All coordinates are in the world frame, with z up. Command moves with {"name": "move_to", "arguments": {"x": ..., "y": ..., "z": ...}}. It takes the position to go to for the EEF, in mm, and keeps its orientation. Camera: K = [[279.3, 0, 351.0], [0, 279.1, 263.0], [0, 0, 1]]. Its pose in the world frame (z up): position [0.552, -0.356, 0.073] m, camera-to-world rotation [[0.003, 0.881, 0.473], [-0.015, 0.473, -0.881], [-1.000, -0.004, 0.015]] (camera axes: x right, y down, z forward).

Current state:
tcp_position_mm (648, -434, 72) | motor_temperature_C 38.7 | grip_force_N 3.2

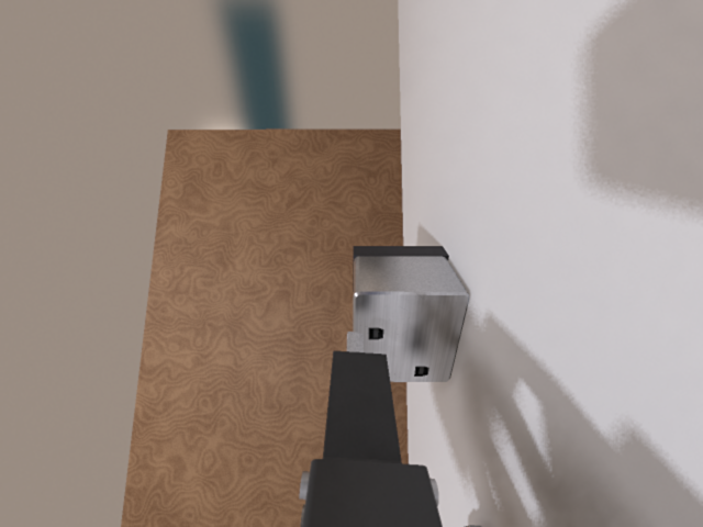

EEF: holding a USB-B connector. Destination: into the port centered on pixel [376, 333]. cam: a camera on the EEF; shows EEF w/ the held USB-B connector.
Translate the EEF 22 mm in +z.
{"name": "move_to", "arguments": {"x": 648, "y": -434, "z": 94}}
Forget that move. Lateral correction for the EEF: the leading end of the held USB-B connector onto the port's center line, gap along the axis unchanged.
{"name": "move_to", "arguments": {"x": 657, "y": -434, "z": 61}}
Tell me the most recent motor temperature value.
38.7 C
